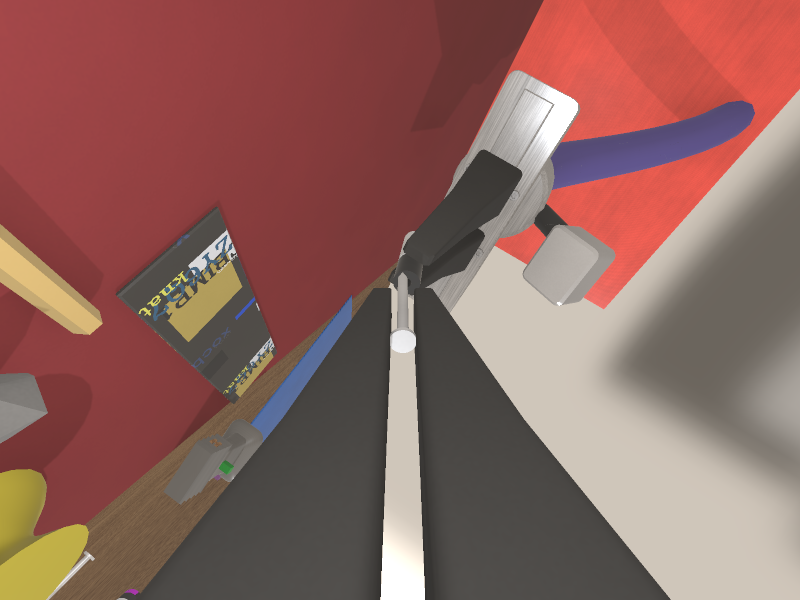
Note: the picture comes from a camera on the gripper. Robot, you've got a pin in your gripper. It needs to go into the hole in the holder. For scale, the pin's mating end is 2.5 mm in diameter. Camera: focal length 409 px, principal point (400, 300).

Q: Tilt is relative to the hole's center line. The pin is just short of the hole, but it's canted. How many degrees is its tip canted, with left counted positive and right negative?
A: +6°
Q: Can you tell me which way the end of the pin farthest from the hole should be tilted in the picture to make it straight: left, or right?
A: Left
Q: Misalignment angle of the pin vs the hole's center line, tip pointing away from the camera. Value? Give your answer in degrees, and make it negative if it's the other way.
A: 5
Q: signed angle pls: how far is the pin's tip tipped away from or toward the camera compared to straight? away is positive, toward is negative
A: +5°
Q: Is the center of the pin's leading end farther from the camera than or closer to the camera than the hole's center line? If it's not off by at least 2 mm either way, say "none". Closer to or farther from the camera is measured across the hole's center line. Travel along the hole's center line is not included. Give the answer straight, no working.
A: closer
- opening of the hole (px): (406, 282)
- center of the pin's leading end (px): (402, 273)
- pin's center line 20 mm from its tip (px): (402, 310)
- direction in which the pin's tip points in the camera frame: [0.00, -0.47, 0.88]
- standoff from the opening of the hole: 10.8 mm
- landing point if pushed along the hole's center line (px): (406, 255)
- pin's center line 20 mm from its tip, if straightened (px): (392, 314)
